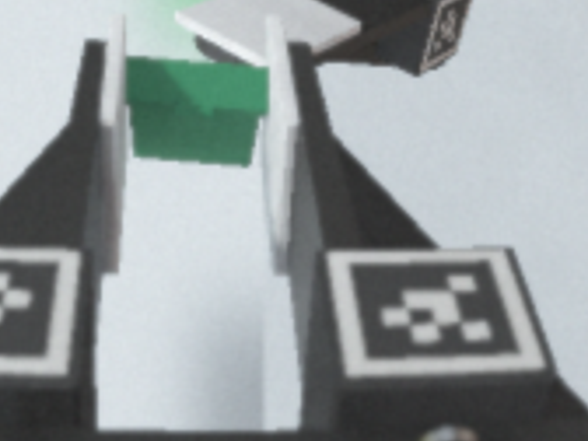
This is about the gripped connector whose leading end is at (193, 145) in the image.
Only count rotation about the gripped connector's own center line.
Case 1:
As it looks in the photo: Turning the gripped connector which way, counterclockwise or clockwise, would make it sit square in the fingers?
counterclockwise
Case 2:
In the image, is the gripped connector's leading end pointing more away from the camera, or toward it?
away
